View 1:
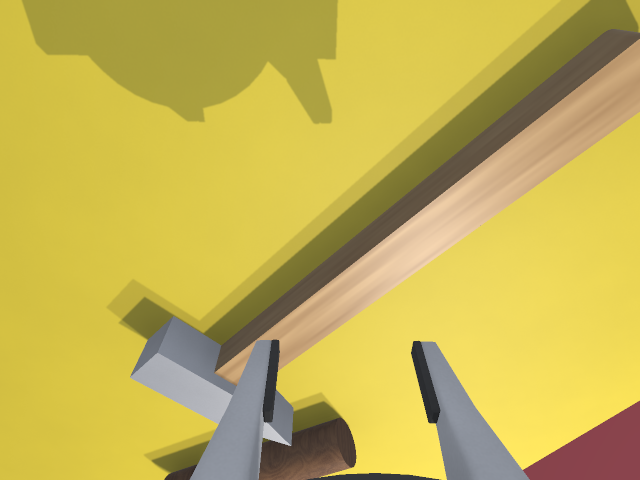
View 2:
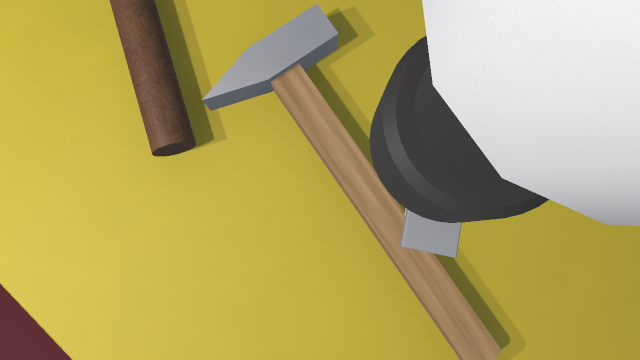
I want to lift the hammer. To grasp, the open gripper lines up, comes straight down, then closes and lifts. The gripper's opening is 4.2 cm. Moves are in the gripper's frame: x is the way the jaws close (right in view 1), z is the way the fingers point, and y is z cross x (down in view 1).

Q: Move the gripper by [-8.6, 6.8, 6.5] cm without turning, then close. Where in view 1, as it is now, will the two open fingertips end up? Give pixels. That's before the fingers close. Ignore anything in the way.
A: [134, 342] and [212, 342]

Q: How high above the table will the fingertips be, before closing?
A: 1.5 cm

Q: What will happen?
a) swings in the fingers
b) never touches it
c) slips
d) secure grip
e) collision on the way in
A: c
